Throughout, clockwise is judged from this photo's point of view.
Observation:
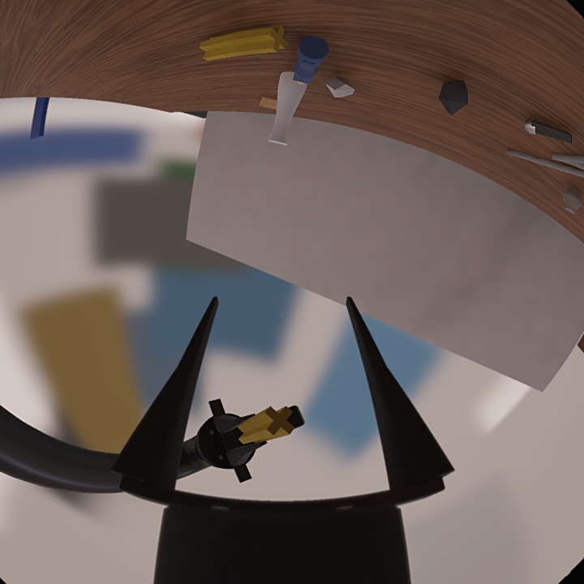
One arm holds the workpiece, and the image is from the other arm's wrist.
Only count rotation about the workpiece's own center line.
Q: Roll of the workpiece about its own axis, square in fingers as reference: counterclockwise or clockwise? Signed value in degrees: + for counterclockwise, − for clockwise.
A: 27.2

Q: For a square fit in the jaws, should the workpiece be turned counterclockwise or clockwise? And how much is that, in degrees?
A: 27.2 deg clockwise
